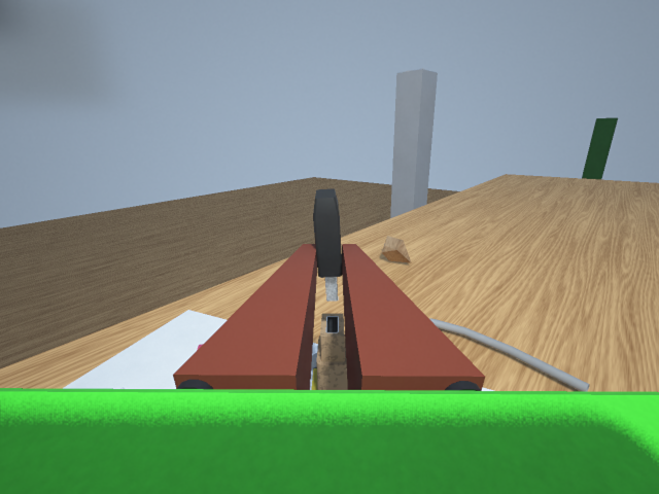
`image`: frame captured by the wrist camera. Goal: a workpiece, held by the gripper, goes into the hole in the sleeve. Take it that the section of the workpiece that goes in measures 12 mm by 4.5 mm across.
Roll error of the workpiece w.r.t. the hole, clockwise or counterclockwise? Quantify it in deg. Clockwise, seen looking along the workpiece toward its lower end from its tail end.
1° counterclockwise

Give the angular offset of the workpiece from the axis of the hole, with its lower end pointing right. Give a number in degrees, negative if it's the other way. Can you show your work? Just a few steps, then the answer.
Lower end at [332, 293]
30 mm back along its center line: [327, 223]
If it were straight, that would be at [330, 222]
The difference has a component of 3.2 px left
At about 2.67 px/mm, that's 3.2 / 2.67 = 1.2 mm
Its tail end leans asin(1.2 / 30) = 2° that way, so its lower end points right
So: 2

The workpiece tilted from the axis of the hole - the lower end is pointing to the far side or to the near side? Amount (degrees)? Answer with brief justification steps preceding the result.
If it were straight, the workpiece would be seen about 62° from end-on
It's seen about 59° from end-on
Its tail end leans 62 - 59 = 3° to the near side, so its lower end points to the far side
So: 3° to the far side

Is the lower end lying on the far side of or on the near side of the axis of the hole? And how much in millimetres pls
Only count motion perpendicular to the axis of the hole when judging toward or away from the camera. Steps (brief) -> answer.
Lower end at [332, 293], hole at [332, 324]
Gap along the axis ≈ 17.3 mm
Pushed straight in, it lands at [333, 329]
Its miss has a component of 5.2 px to the near side
Scale that way ≈ 1.34 px/mm
Offset = 5.2 / 1.34 = 3.9 mm
So: 3.9 mm to the near side
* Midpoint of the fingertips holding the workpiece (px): [329, 254]
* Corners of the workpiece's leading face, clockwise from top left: [327, 286], [337, 285], [338, 301], [326, 301]
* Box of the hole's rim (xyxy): [326, 316, 337, 332]
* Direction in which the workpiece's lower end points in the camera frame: [0.06, 0.92, 0.39]
